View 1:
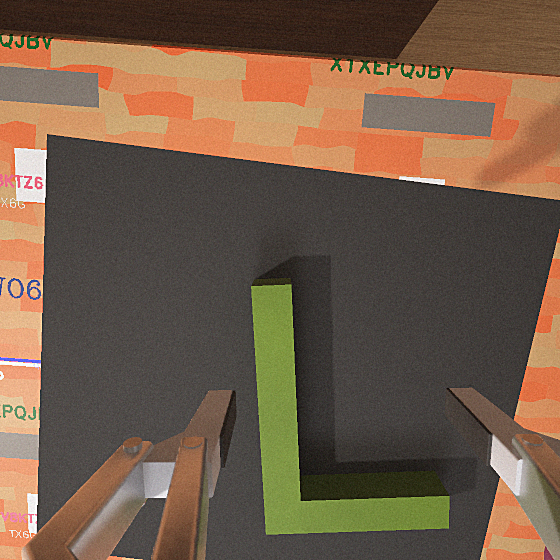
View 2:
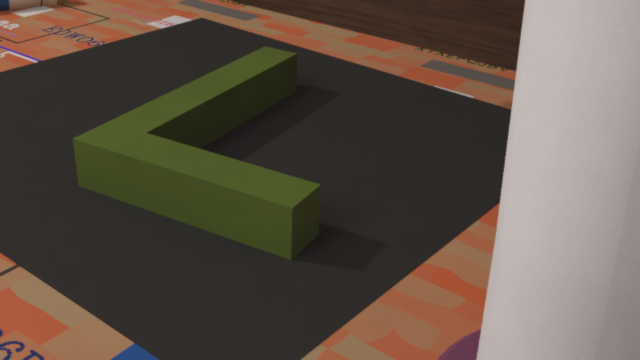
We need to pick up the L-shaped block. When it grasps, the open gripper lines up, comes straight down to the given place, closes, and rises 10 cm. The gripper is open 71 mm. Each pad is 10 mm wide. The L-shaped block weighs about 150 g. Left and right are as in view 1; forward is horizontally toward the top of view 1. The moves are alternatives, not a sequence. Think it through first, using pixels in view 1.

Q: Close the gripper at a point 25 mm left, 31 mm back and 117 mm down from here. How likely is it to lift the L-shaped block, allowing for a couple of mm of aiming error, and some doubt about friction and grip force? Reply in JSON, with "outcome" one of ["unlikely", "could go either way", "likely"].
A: Open fingertips: [220, 361] and [329, 360]
Their height above the table: 13 mm
Way in: clear.
The fingers overlap it by 12 mm from their tips.
Width at the pads: 23 mm
Once gripped, the pads press on it head-on.
Weight: about 150 g
Center of mass: [312, 442], 63 mm horizontally from the middle of where it's gripped
The pads can hold that.
Answer: {"outcome": "likely"}

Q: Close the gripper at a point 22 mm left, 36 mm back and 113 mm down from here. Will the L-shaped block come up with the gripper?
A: Open fingertips: [224, 371] and [334, 370]
Their height above the table: 17 mm
Way in: clear.
The fingers overlap it by 8 mm from their tips.
Width at the pads: 23 mm
Once gripped, the pads press on it head-on.
Weight: about 150 g
Center of mass: [312, 442], 57 mm horizontally from the middle of where it's gripped
The pads can hold that.
Answer: Yes

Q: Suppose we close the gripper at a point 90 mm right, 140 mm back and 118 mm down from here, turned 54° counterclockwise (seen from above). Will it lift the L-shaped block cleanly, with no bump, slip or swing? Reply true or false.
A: Open fingertips: [408, 546] and [472, 472]
Their height above the table: 12 mm
Way in: clear.
The fingers overlap it by 13 mm from their tips.
They meet a corner or a slope.
That's too steep for friction to hold.
Answer: false

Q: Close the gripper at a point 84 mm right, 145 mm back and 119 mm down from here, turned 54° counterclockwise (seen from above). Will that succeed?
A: Open fingertips: [399, 551] and [463, 478]
Their height above the table: 12 mm
Way in: clear.
The fingers overlap it by 14 mm from their tips.
They meet a corner or a slope.
That's too steep for friction to hold.
Answer: No

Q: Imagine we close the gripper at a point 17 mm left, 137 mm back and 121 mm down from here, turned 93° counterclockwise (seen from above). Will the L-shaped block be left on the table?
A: Open fingertips: [282, 456] and [288, 546]
Their height above the table: 9 mm
Way in: a finger hits the L-shaped block at [275, 470].
Answer: Yes.
